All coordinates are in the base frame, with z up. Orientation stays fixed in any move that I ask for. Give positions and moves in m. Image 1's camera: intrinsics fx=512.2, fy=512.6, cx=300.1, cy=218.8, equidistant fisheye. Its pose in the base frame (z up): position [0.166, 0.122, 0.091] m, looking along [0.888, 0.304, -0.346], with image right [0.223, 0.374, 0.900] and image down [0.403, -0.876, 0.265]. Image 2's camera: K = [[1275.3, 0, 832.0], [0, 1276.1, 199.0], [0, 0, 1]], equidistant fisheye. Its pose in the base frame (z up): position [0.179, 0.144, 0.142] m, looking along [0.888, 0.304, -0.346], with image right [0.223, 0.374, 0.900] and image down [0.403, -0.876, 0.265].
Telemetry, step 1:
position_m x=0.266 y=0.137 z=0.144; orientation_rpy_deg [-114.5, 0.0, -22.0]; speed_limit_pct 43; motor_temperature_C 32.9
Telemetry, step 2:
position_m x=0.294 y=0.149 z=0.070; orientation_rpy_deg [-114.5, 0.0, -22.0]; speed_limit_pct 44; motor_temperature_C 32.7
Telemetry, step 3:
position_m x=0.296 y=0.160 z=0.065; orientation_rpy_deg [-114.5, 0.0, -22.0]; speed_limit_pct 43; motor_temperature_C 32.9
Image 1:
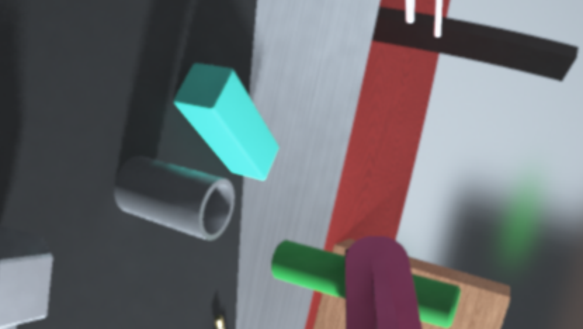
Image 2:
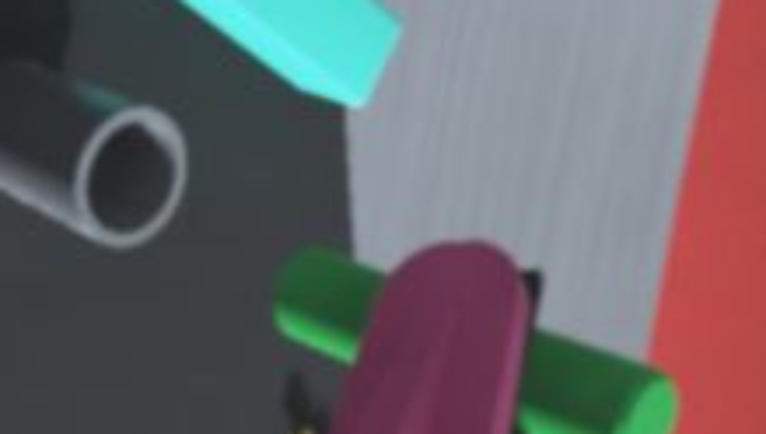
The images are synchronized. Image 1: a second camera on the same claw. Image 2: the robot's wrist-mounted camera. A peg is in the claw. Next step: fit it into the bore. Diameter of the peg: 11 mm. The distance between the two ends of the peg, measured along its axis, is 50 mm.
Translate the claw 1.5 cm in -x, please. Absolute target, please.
x=0.281 y=0.160 z=0.065
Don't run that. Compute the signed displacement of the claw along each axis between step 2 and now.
x=0.002 y=0.011 z=-0.005
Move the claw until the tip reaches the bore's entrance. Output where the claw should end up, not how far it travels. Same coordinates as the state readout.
x=0.274 y=0.161 z=0.054
